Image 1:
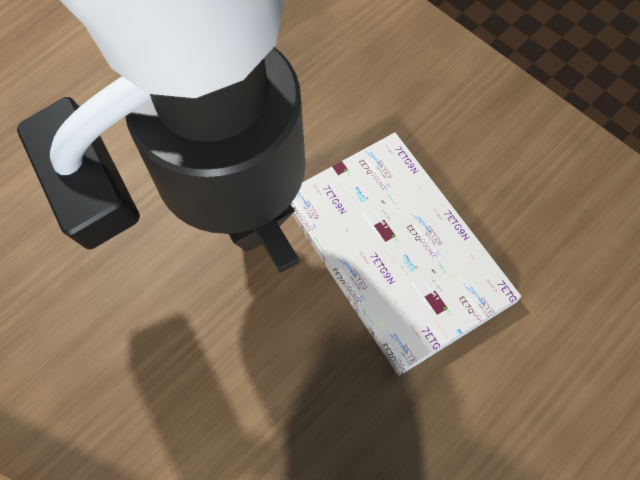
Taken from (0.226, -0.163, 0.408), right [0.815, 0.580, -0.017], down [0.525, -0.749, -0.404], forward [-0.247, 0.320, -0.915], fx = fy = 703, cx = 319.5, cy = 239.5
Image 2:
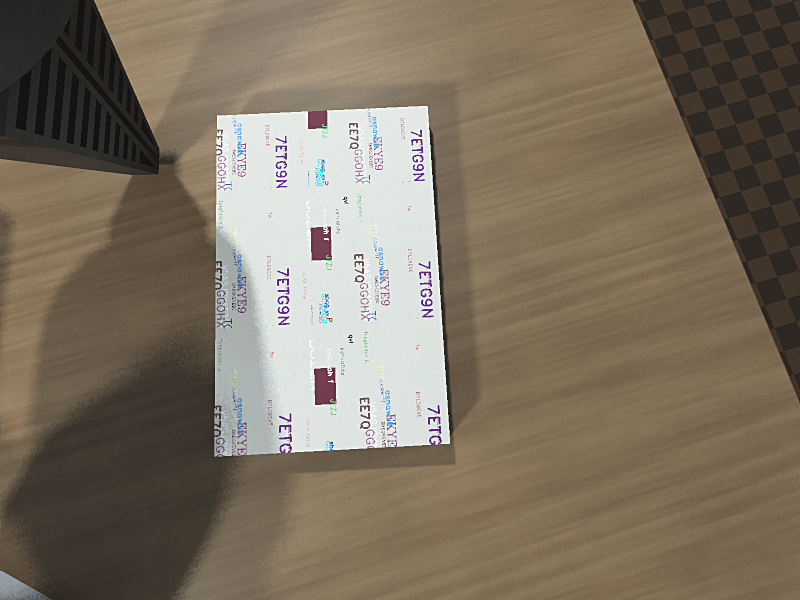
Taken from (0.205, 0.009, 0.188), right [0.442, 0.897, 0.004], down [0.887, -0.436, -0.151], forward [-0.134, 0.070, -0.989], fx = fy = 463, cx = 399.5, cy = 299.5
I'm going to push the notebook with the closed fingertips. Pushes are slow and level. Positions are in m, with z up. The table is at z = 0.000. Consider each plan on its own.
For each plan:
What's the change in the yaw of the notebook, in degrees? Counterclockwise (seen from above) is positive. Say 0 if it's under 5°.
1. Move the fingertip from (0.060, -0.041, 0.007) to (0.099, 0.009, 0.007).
-17
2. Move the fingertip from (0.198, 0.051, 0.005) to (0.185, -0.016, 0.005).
-31
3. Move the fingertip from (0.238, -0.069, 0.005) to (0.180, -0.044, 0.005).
-11
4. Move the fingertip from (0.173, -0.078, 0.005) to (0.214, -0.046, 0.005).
17
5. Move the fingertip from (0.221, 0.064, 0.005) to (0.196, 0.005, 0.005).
-16
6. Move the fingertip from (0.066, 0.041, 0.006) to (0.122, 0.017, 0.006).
0
